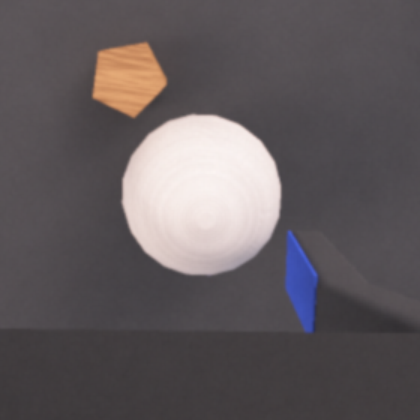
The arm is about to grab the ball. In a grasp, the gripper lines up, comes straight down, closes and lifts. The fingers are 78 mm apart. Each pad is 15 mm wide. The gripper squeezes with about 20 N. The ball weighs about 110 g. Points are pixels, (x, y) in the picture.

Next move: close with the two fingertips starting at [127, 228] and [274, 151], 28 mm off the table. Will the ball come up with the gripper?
Yes
